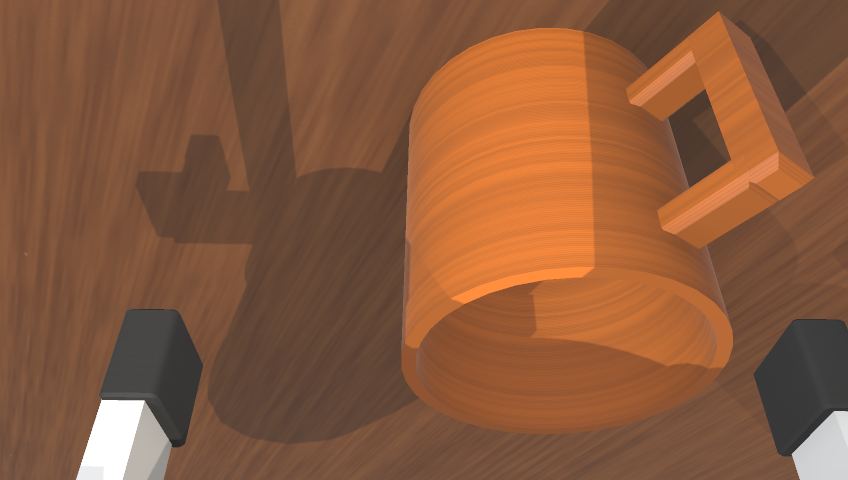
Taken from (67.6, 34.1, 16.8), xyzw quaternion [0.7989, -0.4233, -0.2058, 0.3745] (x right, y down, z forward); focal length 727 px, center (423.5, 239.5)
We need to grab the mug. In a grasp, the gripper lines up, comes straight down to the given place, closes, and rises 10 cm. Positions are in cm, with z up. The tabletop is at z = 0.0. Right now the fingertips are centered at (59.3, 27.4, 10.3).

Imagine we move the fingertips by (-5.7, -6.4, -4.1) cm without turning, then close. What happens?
It slips out as the fingers close.

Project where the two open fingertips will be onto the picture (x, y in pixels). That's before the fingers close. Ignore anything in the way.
(365, 367) and (698, 372)

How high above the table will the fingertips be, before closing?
6.2 cm

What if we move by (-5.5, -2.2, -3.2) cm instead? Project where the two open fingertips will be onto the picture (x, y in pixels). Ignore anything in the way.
(228, 351) and (606, 356)

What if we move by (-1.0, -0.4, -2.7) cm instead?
(223, 252) and (704, 259)
